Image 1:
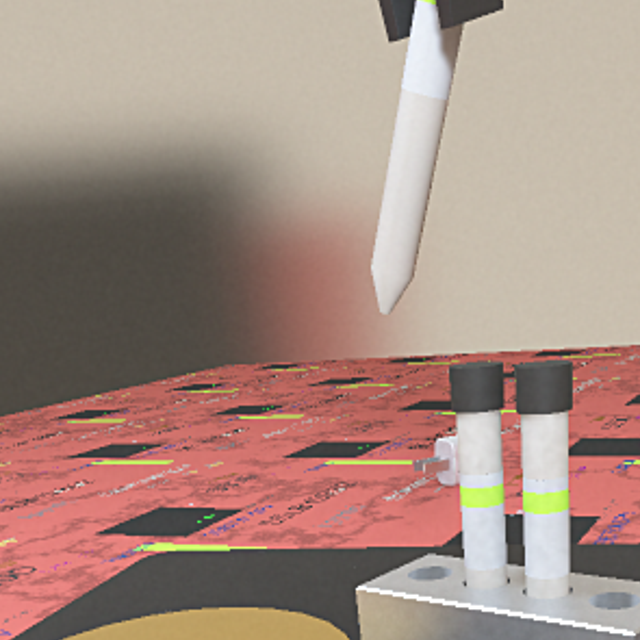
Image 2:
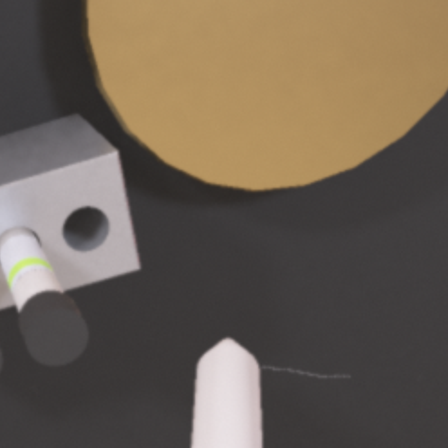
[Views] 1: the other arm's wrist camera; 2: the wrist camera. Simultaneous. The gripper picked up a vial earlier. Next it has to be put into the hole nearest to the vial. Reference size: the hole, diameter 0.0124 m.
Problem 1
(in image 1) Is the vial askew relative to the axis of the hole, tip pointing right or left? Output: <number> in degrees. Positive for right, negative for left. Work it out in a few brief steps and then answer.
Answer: Tip at (385, 312)
50 mm back along its center line: (427, 83)
If it were straight, that would be at (365, 81)
The difference has a component of 60.8 px right
At about 4.38 px/mm, that's 60.8 / 4.38 = 13.9 mm
Its back end leans asin(13.9 / 50) = 16° that way, so its tip points left
Final answer: -16
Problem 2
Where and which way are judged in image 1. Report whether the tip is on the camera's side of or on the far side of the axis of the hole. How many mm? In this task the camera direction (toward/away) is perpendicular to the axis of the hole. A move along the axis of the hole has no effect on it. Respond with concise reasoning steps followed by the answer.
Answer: Image 1: tip at (385, 312), hole at (430, 573)
Image 2: tip at (228, 344), hole at (85, 229)
Let g be the gap along the axis, d the offset away from image 1's camera, and s the offset to the right in image 1
s ≈ -6.4 mm
In image 1 it looks 66.9 mm out along the axis: 0.96 g + 0.3 d = 66.9
In image 2 it looks 34.2 mm out along the axis: 0.39 g + 0.88 d + 0.28 s = 34.2
Solving: g = 66.1 mm, d = 11.6 mm
Final answer: Far side, 11.6 mm
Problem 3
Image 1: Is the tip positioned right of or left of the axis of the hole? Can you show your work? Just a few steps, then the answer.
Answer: Tip at (385, 312), hole at (430, 573)
Gap along the axis ≈ 66.4 mm
Pushed straight in, it lands at (406, 563)
Its miss has a component of 22.8 px left
Scale that way ≈ 3.57 px/mm
Offset = 22.8 / 3.57 = 6.4 mm
Final answer: Left
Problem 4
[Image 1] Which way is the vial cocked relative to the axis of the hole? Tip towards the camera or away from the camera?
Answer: Away
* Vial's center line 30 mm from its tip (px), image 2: (226, 435)
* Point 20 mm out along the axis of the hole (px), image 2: (104, 255)
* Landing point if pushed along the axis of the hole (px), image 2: (135, 234)
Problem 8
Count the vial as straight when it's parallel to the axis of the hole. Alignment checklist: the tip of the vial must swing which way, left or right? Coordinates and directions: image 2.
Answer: left
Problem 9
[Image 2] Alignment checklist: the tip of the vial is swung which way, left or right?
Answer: right
